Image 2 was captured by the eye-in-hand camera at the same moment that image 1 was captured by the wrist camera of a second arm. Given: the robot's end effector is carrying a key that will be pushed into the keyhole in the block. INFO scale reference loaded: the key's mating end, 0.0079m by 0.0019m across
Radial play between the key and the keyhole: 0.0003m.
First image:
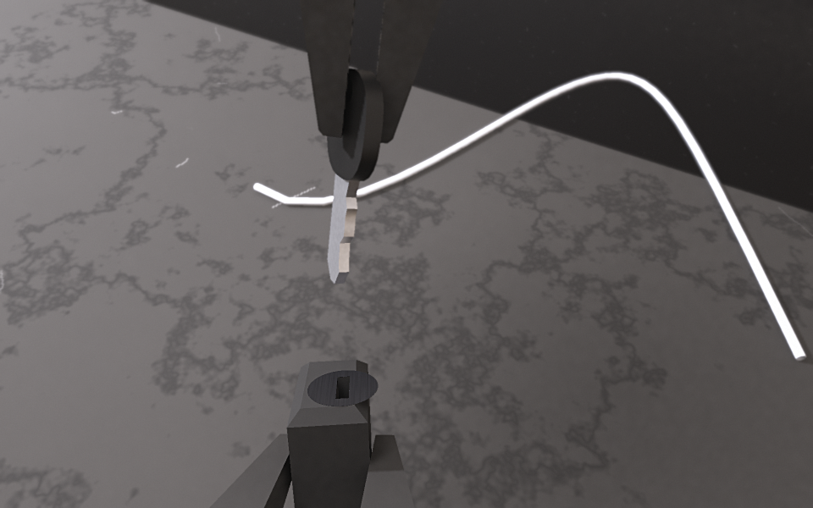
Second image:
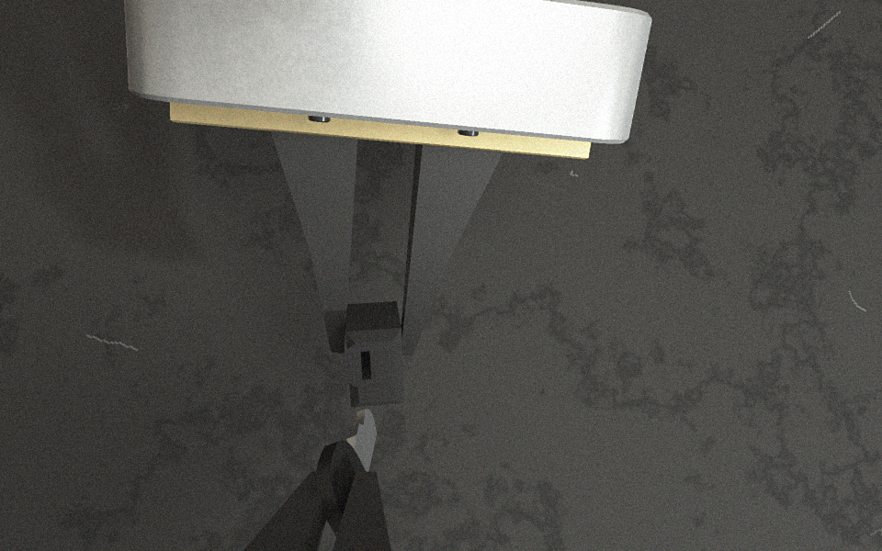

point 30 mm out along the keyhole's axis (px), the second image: (368, 429)
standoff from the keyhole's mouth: 21.7 mm
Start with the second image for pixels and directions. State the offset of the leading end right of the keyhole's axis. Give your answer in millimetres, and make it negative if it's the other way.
-0.1
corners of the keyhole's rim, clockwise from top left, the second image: (360, 351), (369, 350), (371, 378), (362, 379)
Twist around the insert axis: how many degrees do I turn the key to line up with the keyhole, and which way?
22°, clockwise
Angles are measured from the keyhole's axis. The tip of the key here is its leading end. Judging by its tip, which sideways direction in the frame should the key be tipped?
Left
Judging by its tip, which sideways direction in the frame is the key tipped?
Right
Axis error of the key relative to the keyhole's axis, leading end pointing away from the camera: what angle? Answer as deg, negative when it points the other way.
3
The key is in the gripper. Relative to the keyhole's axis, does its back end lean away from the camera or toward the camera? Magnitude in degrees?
toward, 3°
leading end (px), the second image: (367, 414)
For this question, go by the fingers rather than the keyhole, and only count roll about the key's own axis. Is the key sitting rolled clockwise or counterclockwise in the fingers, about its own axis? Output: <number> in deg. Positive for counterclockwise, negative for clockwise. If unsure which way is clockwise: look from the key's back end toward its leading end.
22
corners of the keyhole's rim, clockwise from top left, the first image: (337, 377), (349, 376), (348, 398), (335, 399)
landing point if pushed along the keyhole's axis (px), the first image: (343, 383)
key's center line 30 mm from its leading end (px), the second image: (346, 496)
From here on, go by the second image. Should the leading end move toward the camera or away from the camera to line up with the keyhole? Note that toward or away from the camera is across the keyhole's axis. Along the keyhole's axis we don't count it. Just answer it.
toward
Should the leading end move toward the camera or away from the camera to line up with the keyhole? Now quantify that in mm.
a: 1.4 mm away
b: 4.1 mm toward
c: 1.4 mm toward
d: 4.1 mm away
c
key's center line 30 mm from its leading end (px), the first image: (353, 119)
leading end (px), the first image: (337, 281)
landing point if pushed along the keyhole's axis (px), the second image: (365, 369)
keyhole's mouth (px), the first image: (342, 387)
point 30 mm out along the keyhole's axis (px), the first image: (333, 240)
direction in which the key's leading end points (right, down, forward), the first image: [-0.13, 0.94, 0.32]
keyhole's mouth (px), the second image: (365, 365)
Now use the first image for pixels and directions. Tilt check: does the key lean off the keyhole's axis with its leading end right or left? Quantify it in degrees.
left, 9°
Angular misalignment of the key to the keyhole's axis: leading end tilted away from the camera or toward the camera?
away
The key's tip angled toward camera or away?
away
